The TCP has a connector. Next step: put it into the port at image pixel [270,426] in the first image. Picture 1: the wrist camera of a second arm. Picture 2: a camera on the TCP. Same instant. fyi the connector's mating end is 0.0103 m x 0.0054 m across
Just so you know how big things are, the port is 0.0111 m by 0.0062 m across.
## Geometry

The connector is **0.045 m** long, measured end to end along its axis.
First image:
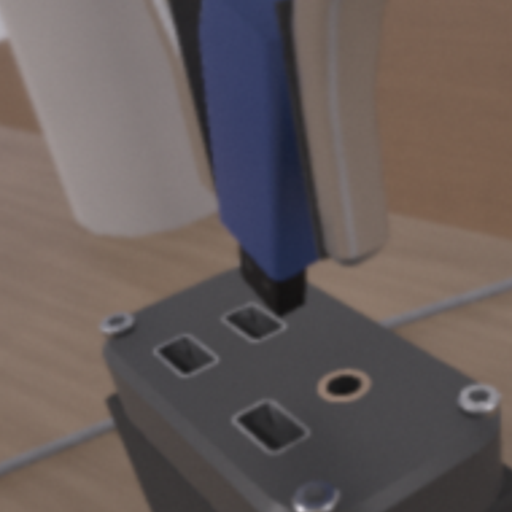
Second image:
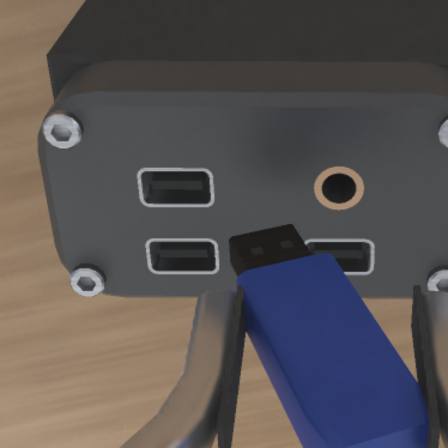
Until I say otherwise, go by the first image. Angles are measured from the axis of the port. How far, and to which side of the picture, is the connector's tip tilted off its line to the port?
6° to the left
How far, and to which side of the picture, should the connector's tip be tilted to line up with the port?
6° to the right
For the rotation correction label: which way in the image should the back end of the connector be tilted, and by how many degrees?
Left, 6°
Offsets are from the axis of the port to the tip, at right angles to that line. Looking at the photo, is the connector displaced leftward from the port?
No
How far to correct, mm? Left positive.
5.0 mm
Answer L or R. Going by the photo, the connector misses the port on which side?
R
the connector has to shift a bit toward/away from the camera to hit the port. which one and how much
toward, 15.6 mm
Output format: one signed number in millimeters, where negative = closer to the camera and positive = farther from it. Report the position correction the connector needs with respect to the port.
-15.6
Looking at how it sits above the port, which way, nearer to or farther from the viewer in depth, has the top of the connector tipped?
Toward the viewer
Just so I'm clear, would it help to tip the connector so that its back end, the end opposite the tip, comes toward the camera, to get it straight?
No
